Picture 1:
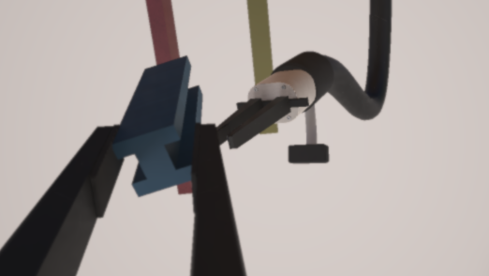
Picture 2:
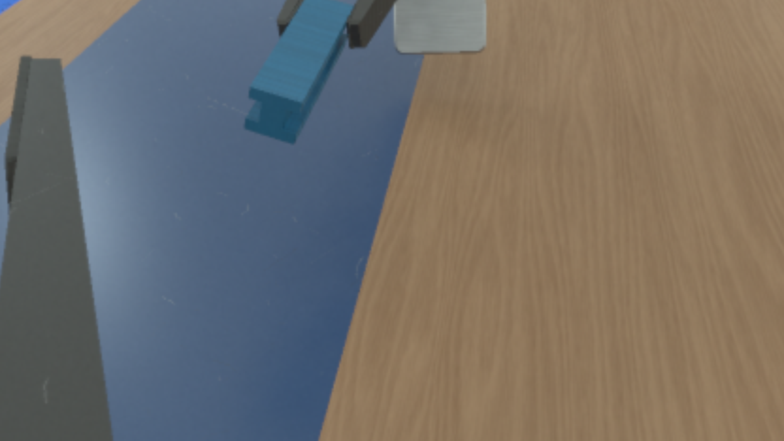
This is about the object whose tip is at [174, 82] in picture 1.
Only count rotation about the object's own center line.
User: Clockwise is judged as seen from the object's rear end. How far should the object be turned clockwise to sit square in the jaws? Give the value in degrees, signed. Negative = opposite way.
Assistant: 18
